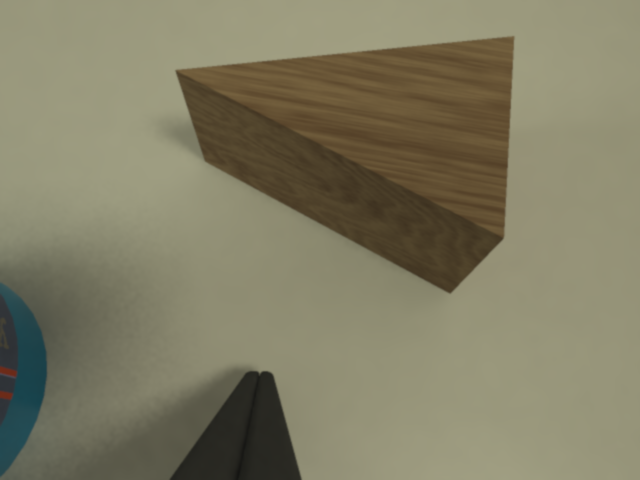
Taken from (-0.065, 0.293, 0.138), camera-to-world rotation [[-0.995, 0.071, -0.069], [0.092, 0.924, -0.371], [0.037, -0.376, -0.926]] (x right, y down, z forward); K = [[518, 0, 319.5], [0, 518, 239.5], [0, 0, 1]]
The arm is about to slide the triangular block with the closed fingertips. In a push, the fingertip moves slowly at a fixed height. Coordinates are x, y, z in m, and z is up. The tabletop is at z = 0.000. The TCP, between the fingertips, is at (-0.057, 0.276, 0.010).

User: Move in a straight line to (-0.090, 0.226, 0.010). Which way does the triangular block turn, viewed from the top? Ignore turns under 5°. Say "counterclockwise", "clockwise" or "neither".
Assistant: neither

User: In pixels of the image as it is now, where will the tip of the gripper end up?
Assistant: (370, 183)

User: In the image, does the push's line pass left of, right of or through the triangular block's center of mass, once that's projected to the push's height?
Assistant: Through it
